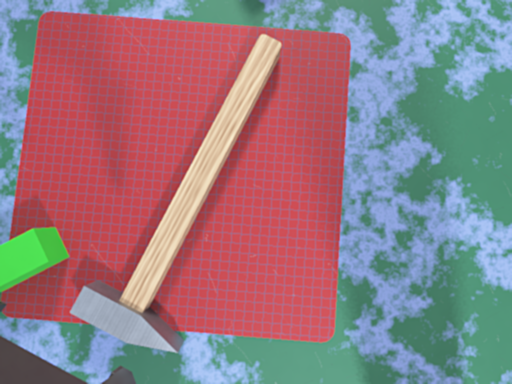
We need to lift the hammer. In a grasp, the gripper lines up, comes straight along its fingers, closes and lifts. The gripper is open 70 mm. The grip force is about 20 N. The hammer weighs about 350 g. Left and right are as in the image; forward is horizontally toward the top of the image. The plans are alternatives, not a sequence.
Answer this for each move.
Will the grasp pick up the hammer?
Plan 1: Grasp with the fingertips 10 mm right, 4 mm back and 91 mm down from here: Yes.
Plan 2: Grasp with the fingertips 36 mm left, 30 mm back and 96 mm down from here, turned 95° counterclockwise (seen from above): No.
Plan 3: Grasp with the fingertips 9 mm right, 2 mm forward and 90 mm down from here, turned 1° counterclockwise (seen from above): Yes.
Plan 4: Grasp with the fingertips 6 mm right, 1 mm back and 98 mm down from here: Yes.
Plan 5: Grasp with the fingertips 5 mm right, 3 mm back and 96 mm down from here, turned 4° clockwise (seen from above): Yes.
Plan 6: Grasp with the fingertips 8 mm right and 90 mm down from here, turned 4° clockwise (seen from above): Yes.
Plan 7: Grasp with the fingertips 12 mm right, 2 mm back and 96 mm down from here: Yes.
